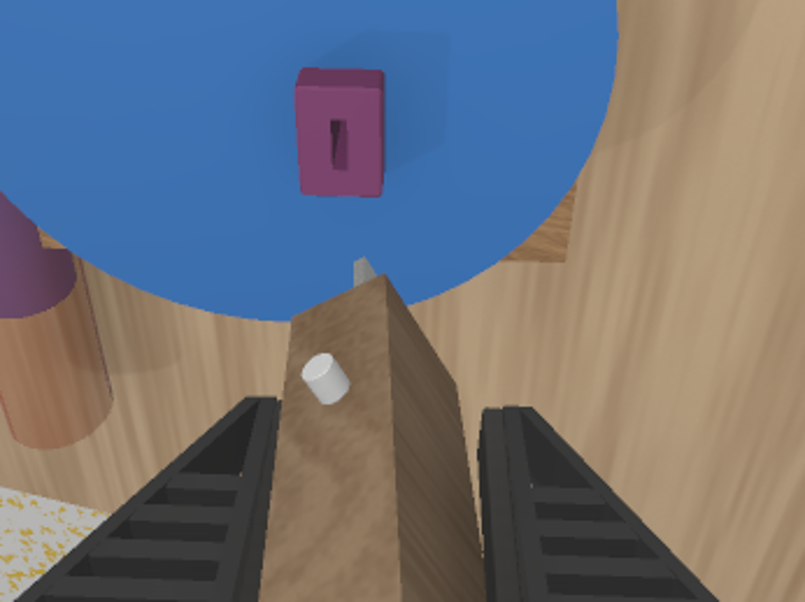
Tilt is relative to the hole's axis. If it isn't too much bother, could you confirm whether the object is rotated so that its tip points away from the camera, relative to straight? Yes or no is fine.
Yes

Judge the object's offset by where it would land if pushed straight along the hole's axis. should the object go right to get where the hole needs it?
no

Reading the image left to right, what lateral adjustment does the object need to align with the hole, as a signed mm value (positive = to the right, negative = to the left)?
-7.3 mm

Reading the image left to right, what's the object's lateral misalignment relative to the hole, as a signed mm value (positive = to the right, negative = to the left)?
+7.3 mm

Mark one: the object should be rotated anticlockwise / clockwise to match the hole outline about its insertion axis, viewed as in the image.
clockwise

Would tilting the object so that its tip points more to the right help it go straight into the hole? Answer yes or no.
yes

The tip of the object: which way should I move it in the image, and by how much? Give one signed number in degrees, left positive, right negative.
-3°

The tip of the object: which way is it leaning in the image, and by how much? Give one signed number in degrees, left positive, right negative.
3°

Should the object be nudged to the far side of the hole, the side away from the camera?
No

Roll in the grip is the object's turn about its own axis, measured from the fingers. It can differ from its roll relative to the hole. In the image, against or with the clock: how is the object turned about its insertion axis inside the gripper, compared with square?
against the clock

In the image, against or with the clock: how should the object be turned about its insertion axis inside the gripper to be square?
with the clock

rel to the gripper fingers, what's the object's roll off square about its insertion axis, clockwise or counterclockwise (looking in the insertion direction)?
counterclockwise
